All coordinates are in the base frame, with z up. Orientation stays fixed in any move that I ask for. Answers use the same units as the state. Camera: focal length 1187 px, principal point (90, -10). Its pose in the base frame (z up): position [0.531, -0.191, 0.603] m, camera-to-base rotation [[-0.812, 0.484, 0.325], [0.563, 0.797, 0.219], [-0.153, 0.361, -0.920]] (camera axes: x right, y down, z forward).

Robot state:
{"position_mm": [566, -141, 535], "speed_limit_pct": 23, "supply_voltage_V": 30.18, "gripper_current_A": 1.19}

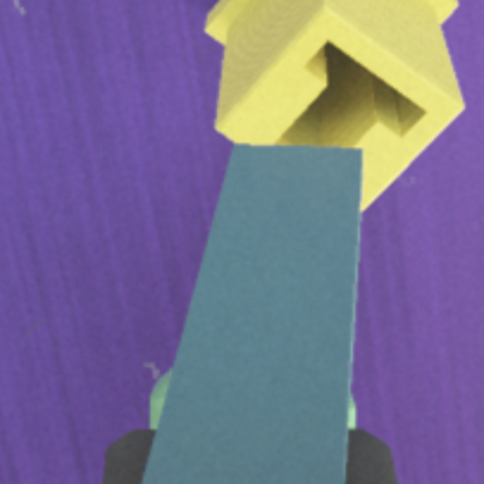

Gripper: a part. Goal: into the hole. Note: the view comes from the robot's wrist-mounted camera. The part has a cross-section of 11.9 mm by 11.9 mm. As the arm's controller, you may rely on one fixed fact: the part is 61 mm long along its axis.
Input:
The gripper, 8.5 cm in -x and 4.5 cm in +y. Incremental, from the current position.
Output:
[-85, 45, 0]
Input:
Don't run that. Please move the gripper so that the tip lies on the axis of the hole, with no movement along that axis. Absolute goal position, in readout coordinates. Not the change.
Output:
[561, -141, 535]
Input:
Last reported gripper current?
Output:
1.19 A
